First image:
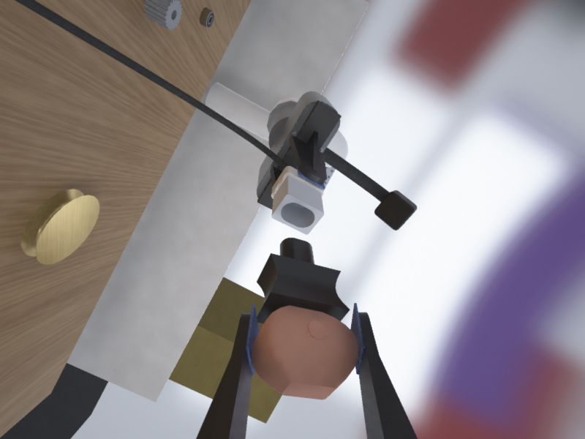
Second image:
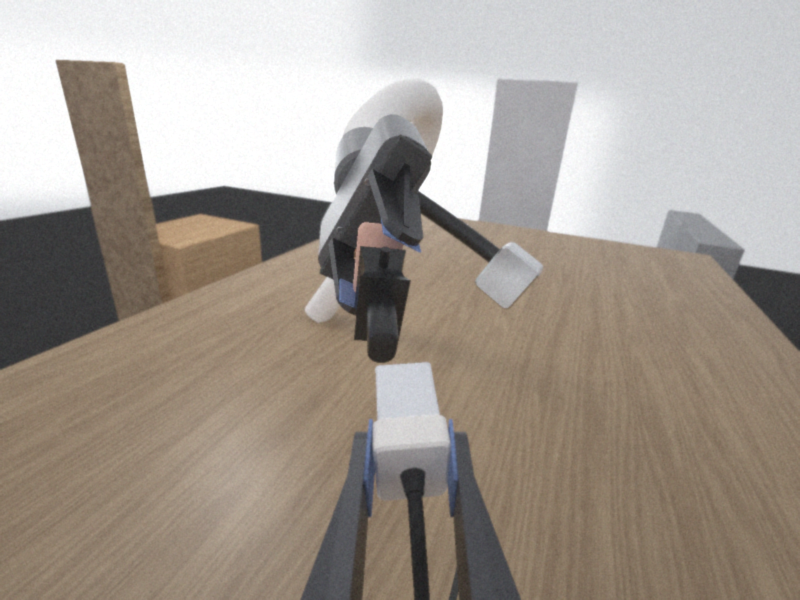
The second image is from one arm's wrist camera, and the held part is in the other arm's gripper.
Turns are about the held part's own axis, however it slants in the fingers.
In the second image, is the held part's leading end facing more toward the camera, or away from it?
toward
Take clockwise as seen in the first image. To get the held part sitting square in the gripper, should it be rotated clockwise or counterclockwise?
counterclockwise
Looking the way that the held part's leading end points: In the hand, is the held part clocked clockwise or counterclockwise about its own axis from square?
clockwise
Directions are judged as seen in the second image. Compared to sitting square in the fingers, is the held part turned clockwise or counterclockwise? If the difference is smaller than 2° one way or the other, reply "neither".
counterclockwise
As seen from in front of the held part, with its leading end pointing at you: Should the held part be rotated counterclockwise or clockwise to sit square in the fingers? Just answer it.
clockwise
